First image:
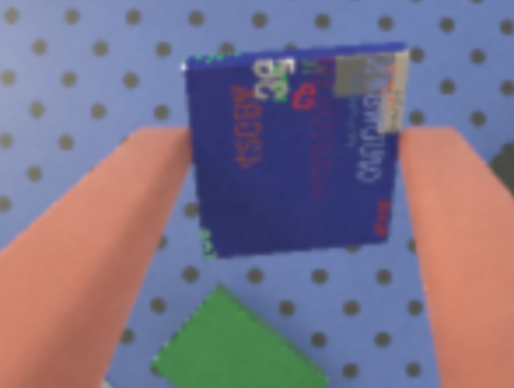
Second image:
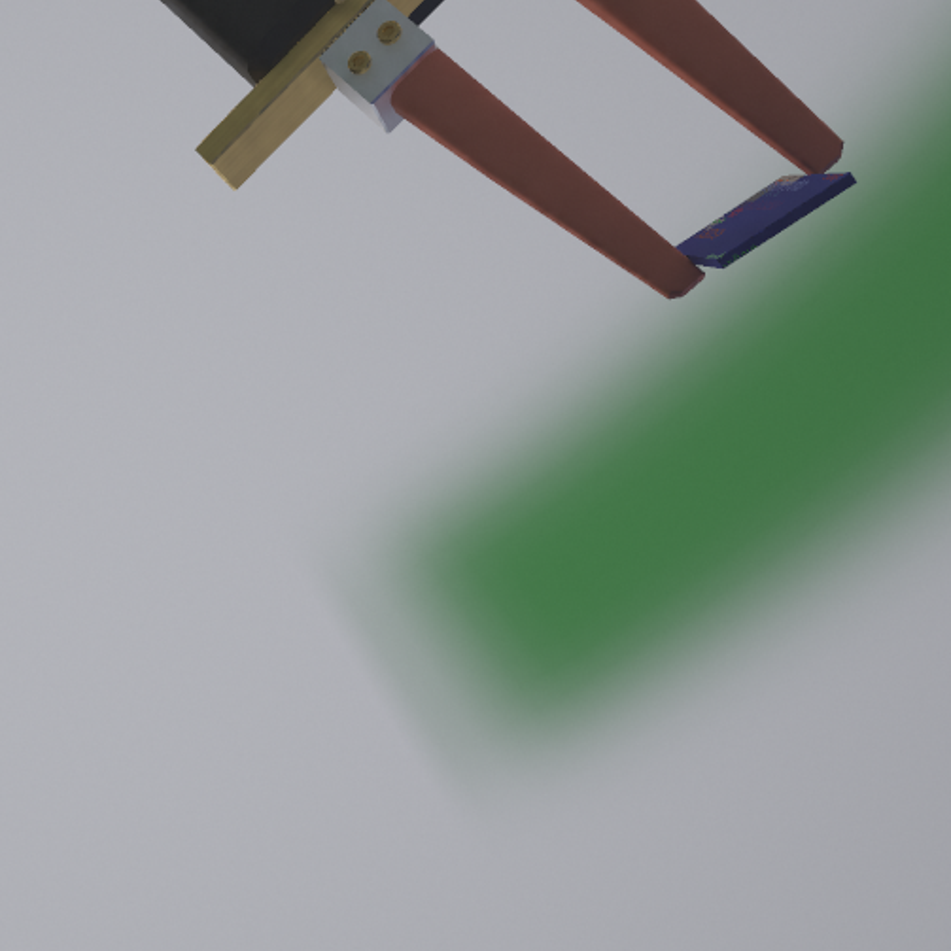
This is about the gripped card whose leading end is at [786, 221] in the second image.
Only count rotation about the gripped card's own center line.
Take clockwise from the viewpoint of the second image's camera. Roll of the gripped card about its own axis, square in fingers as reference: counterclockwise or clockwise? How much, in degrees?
Clockwise, 9°
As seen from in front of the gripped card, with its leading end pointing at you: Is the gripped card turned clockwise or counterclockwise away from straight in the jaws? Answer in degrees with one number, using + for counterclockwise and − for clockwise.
-9
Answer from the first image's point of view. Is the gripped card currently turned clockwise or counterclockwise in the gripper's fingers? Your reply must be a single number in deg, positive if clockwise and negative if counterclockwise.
-9
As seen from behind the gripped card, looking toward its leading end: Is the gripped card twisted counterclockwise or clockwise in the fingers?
Counterclockwise
